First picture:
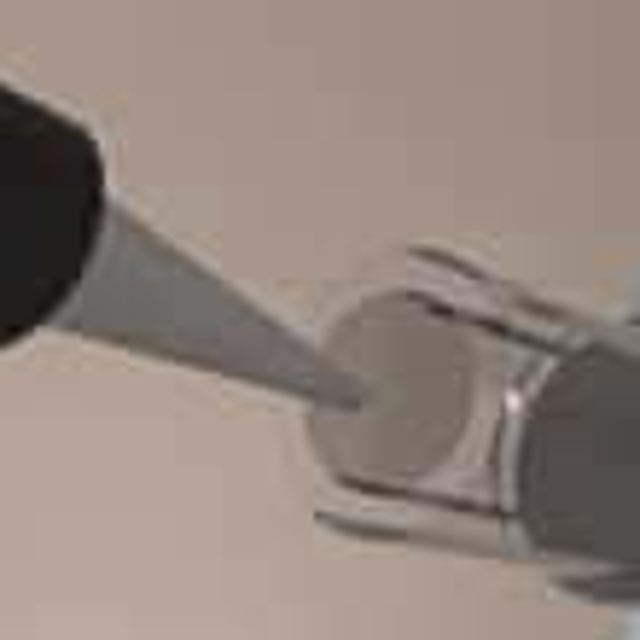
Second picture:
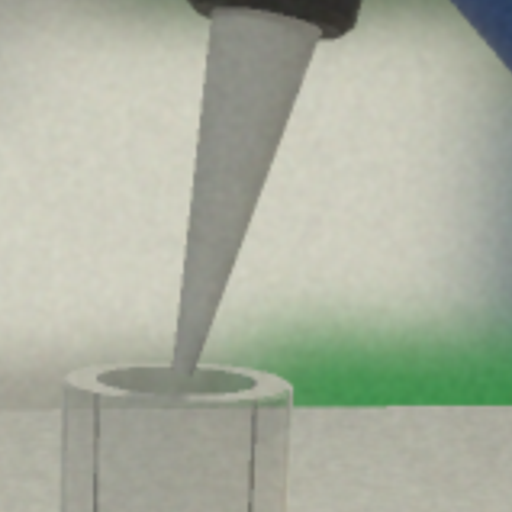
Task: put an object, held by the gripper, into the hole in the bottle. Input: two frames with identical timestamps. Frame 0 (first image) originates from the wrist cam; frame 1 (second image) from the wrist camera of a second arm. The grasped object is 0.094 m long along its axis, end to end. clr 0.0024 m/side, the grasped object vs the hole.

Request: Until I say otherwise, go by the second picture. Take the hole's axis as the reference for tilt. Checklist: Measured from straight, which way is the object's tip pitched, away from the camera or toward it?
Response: The tip is pitched 3° toward the camera.
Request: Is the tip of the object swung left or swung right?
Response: It's swung left.
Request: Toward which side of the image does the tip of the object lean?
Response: Left
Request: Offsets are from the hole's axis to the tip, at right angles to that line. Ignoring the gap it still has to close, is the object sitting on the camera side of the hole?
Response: No
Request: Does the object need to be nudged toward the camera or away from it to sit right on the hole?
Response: Toward it
